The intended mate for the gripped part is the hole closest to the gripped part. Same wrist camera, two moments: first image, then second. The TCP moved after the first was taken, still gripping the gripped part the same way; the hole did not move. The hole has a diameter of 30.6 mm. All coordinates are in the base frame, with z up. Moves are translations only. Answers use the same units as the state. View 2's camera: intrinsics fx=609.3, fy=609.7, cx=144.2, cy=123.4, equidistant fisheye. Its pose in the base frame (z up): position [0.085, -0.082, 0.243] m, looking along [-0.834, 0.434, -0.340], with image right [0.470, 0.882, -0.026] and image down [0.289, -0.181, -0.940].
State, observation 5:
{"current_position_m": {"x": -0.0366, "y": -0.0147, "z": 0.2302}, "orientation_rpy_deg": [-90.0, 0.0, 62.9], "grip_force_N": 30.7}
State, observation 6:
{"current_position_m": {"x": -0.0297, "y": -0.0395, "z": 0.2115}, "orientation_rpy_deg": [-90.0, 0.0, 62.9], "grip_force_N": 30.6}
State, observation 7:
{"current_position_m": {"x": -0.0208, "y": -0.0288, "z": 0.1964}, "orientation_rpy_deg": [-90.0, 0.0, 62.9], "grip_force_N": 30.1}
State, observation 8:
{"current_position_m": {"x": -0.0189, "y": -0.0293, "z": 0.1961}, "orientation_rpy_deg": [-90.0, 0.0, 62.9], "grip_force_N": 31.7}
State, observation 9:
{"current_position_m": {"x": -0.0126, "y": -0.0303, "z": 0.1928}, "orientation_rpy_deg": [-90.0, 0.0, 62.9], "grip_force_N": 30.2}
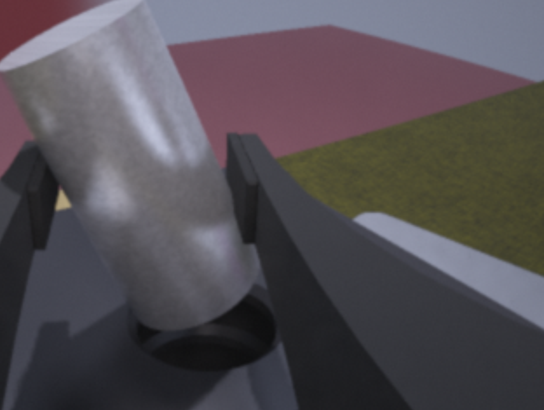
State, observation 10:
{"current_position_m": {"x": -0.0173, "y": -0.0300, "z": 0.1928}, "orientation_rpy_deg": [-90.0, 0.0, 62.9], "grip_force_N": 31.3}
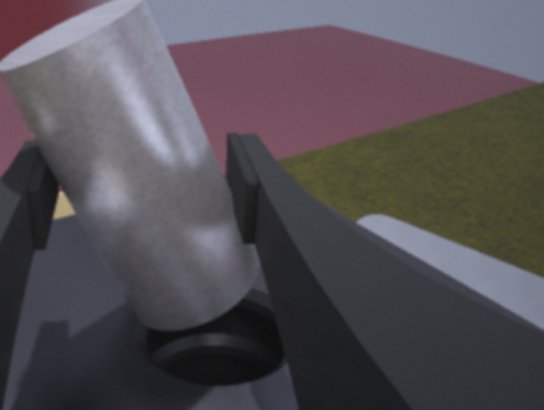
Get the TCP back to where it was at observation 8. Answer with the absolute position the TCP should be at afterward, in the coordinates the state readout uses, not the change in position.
{"x": -0.0189, "y": -0.0293, "z": 0.1961}
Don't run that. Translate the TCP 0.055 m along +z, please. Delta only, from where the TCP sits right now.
{"x": 0.0000, "y": 0.0000, "z": 0.0550}
